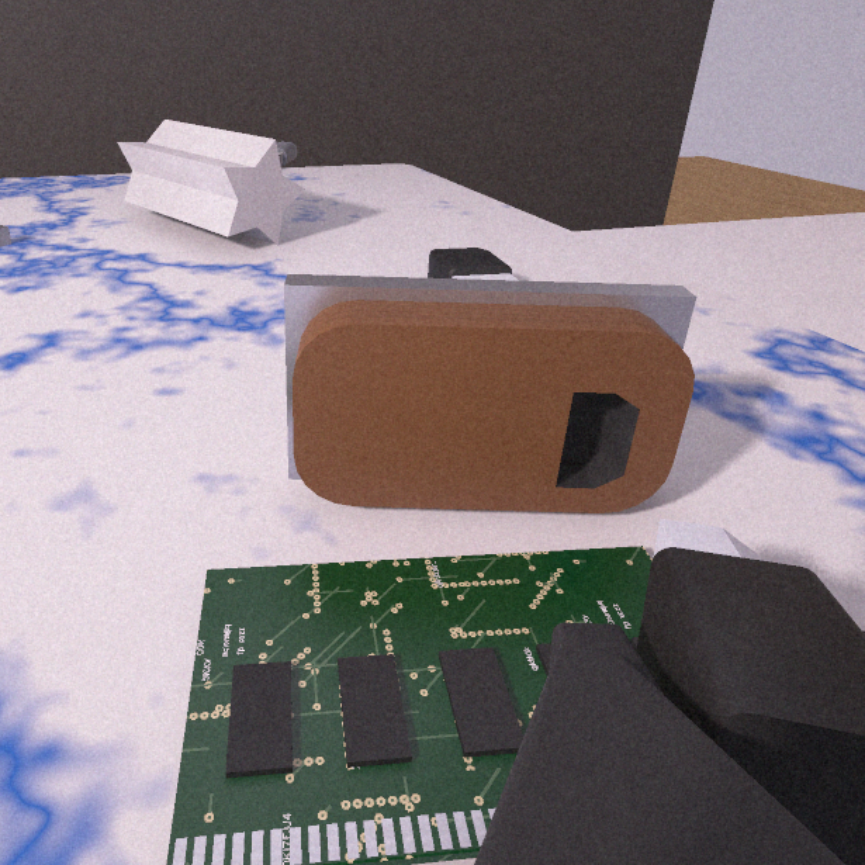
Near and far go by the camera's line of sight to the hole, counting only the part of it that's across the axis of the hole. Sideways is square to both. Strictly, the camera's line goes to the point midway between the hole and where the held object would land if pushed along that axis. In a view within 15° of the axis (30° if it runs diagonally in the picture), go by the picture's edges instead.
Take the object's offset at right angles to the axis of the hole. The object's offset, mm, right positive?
1 mm
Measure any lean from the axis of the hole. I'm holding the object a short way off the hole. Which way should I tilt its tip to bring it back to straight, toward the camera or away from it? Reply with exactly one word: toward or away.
toward
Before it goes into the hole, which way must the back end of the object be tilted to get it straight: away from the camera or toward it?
The back end must be tilted 18° away from the camera.
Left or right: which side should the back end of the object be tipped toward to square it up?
Right
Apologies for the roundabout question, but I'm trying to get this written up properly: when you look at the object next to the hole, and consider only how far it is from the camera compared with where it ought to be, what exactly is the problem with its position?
It's too close to the camera
